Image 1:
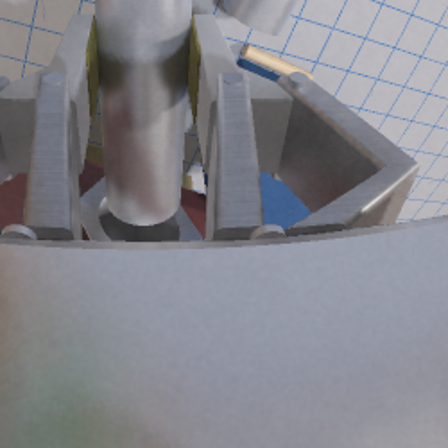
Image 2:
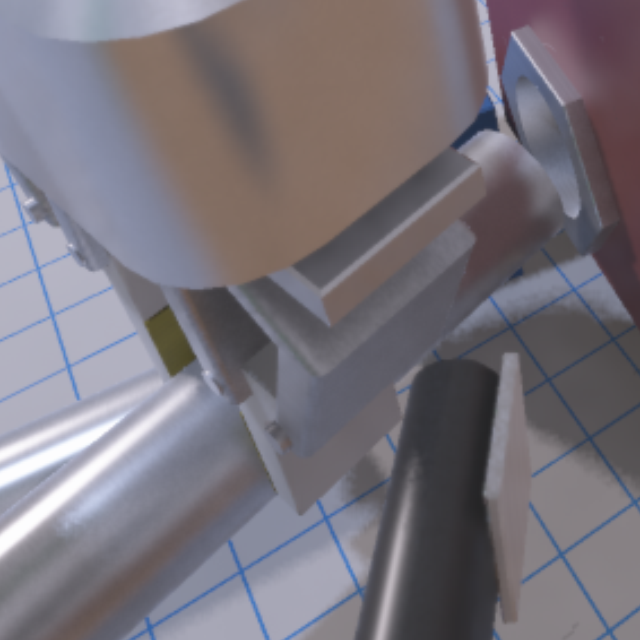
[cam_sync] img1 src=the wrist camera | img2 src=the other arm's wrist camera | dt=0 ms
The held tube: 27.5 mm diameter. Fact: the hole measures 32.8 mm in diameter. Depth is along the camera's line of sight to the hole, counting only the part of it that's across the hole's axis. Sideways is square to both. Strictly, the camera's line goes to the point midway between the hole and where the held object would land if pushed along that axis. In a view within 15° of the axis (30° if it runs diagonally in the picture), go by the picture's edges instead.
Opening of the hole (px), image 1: (140, 222)
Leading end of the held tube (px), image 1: (143, 197)
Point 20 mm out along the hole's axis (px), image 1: (161, 188)
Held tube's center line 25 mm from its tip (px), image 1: (143, 147)
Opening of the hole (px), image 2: (546, 146)
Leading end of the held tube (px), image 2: (517, 182)
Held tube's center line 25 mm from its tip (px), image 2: (430, 258)
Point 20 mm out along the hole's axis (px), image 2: (460, 182)
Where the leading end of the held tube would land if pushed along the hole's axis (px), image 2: (552, 167)
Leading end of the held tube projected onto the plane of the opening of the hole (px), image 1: (135, 211)
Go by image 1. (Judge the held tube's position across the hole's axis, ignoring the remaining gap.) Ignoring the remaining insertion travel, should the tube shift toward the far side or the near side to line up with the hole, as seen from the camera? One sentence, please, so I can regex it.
It should shift toward the near side.
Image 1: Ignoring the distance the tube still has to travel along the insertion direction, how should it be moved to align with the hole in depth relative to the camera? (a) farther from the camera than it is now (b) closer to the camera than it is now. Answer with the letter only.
b
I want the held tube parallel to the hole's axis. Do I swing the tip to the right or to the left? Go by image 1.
Left
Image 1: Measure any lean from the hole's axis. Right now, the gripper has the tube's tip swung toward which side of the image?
Right
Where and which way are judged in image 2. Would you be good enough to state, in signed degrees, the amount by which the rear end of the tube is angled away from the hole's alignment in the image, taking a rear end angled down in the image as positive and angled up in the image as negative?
+16°
